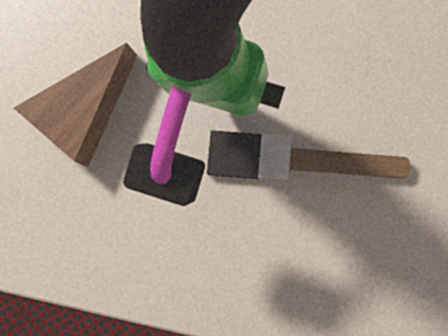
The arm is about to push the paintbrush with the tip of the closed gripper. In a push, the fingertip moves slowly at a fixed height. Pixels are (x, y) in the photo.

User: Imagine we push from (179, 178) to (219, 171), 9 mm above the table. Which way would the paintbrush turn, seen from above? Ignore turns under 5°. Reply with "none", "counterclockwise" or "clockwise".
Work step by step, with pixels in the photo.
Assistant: In the photo, it goes mostly right.
The center of mass is at (292, 159).
The push's line passes through the center of mass.
Pushing right, through the center of mass, slides it with almost no turn.
Answer: none
